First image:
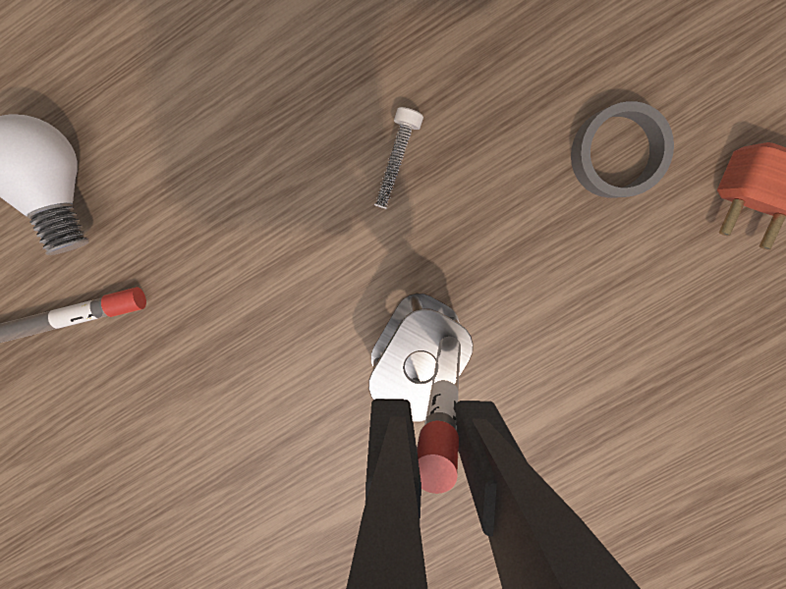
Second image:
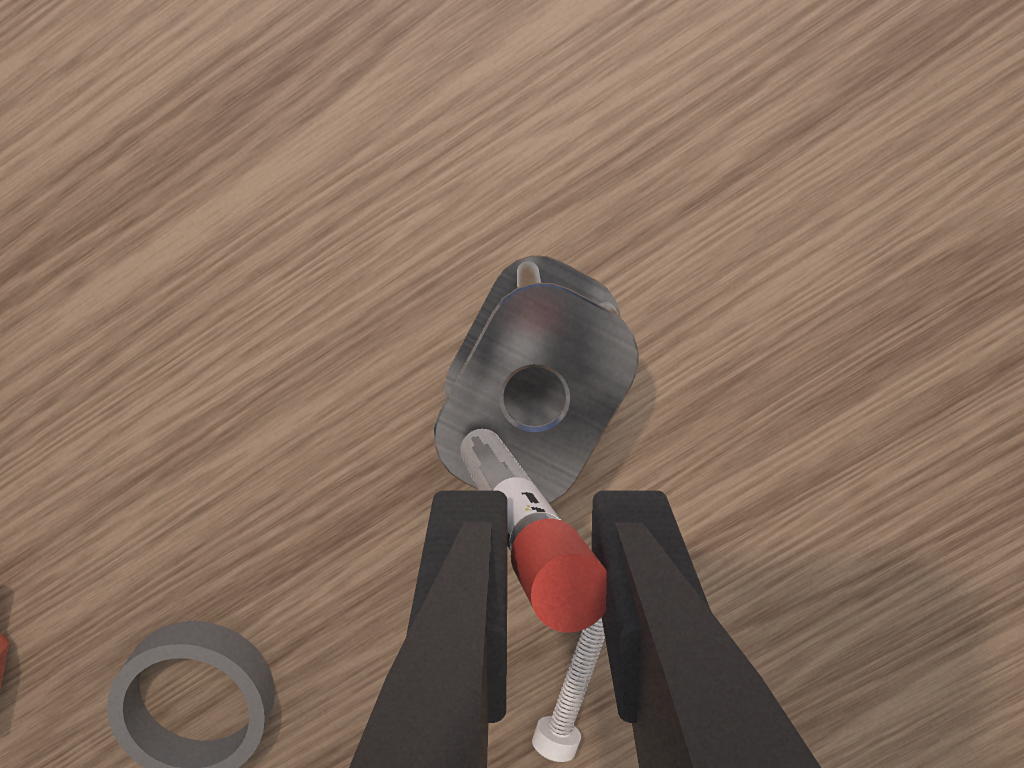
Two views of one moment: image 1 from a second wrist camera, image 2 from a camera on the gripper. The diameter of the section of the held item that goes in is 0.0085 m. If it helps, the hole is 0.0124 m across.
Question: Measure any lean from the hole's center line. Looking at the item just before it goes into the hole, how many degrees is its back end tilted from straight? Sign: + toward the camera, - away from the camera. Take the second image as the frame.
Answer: +6°
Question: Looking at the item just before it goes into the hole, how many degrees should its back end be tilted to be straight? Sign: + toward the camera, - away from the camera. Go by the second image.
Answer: -6°
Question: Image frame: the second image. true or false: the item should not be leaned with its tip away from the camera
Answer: true
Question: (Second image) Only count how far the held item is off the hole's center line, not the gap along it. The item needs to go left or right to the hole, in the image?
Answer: Right
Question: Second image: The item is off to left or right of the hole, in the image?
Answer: Left
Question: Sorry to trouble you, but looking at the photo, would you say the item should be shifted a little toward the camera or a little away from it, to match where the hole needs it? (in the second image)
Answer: toward
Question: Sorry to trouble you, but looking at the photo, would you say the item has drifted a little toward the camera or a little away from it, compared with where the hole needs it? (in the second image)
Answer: away
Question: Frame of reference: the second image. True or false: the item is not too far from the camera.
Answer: False
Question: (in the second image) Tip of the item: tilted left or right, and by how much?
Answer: Left by 10°
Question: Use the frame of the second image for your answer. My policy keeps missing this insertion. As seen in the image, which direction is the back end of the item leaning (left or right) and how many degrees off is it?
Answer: Right, 10 degrees
